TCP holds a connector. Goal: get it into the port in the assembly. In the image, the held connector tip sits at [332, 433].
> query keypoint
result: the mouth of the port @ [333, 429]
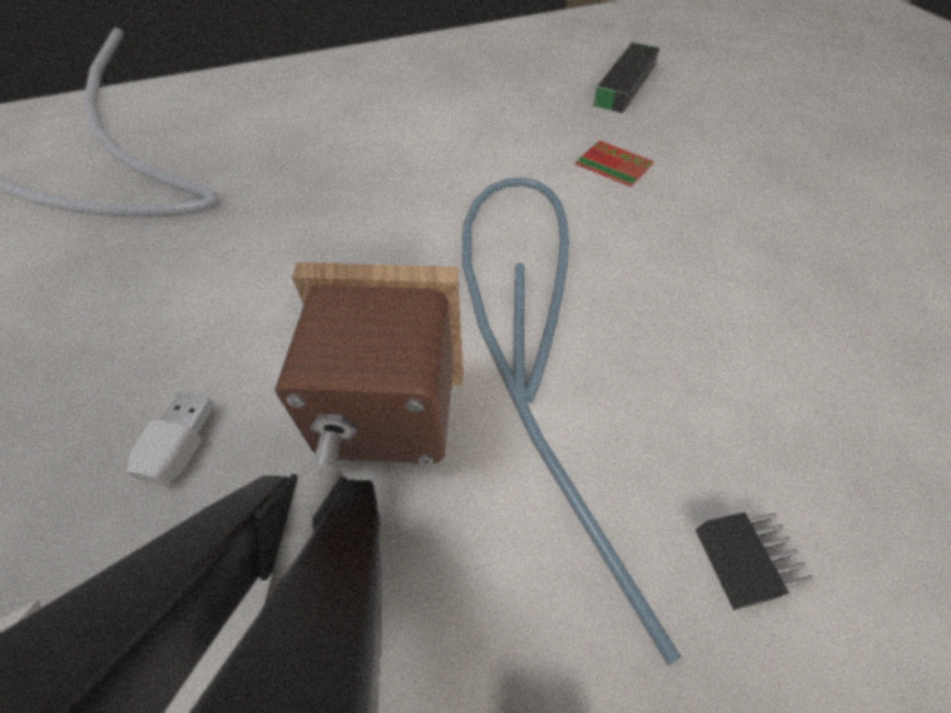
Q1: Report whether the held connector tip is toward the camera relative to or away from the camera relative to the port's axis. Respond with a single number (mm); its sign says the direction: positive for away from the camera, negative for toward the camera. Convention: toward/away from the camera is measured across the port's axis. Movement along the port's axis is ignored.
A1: 0.9
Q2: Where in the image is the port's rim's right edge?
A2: [344, 431]
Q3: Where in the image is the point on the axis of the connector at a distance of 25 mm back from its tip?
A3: [308, 527]
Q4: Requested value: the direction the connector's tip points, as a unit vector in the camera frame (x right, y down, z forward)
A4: [0.05, -0.81, 0.59]
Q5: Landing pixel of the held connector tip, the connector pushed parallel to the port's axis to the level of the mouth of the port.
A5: [332, 430]
